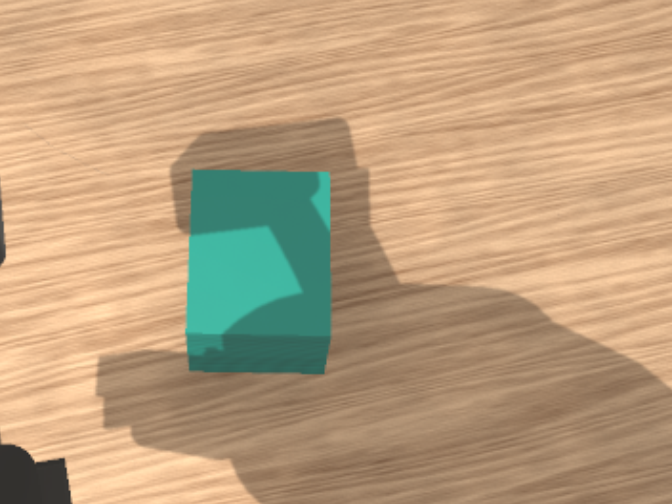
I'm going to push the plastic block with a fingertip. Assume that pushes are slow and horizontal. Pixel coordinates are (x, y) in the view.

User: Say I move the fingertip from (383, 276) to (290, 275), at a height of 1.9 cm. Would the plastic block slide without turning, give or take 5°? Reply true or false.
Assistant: true
